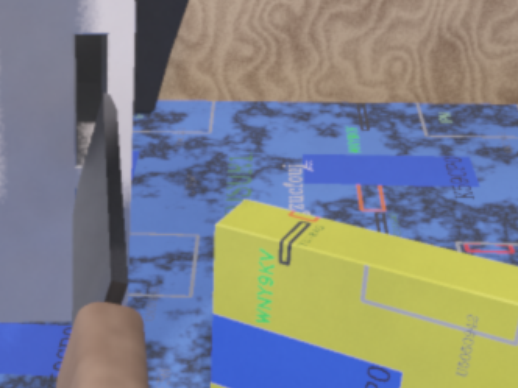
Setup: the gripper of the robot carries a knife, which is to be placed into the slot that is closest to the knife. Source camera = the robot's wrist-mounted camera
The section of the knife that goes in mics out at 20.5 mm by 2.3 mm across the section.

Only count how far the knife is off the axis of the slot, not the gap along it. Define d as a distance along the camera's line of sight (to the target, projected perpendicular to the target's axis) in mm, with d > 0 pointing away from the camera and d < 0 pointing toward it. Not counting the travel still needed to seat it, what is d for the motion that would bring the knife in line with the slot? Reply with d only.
-6
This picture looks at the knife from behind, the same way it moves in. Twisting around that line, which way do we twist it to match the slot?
Counterclockwise.
